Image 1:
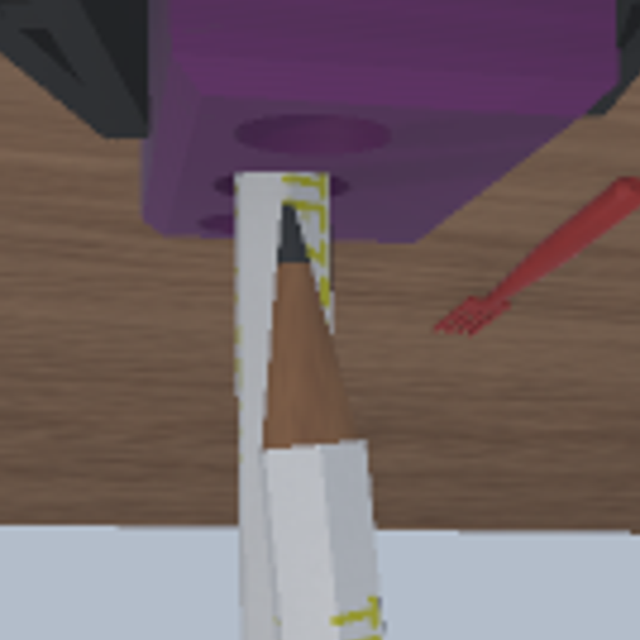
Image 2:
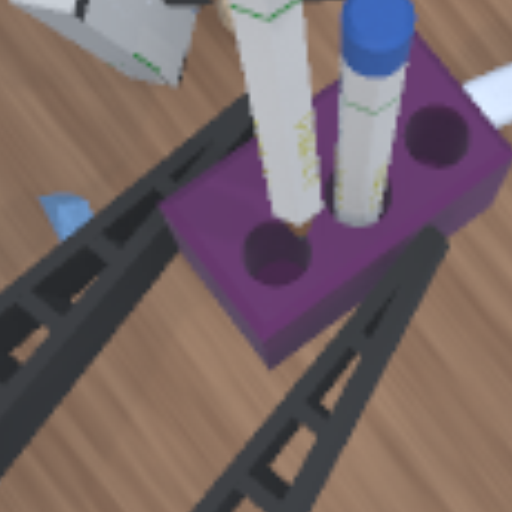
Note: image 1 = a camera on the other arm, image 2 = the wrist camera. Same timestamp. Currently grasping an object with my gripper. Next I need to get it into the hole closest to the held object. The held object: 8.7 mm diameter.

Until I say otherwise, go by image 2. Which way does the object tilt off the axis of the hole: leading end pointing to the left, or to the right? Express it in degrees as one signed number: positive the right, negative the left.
+2.2
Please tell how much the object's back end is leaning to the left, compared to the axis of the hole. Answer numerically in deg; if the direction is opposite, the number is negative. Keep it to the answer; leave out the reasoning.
+2.2
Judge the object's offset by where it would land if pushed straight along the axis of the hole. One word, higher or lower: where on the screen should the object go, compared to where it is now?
lower
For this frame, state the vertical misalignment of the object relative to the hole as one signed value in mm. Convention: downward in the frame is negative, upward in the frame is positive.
+1.7 mm
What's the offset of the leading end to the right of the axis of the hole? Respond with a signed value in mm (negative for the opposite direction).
+4.4
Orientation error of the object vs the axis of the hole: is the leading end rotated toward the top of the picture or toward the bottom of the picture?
down
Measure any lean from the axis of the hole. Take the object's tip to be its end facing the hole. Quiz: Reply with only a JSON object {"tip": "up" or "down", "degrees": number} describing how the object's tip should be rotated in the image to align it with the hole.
{"tip": "up", "degrees": 4.4}
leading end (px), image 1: (287, 204)
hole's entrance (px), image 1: (313, 136)
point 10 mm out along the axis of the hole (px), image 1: (316, 270)
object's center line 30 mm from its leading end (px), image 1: (325, 597)
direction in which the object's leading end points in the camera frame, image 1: [-0.10, -0.99, 0.03]
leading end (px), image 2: (302, 237)
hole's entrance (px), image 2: (276, 252)
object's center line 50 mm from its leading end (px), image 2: (283, 114)
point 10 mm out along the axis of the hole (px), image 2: (274, 238)
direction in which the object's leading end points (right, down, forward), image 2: [-0.03, 0.31, 0.95]
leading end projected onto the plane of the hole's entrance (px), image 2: (302, 243)
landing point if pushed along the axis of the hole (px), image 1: (286, 149)
